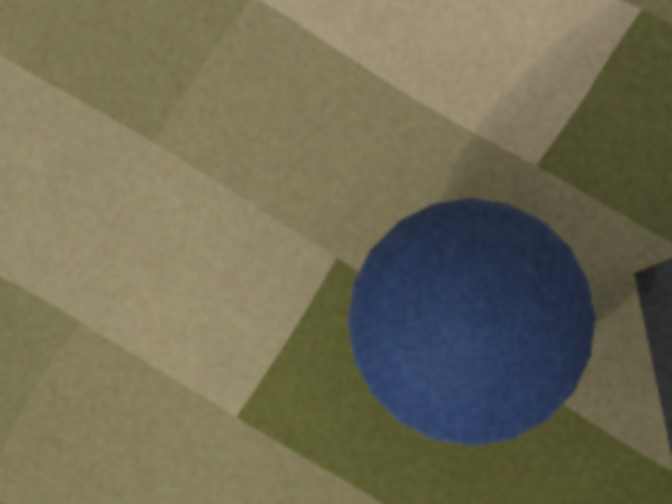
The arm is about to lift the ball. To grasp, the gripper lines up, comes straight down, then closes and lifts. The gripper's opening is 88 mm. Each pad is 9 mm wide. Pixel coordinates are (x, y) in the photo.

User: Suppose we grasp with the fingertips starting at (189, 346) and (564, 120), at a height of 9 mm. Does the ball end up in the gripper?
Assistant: No
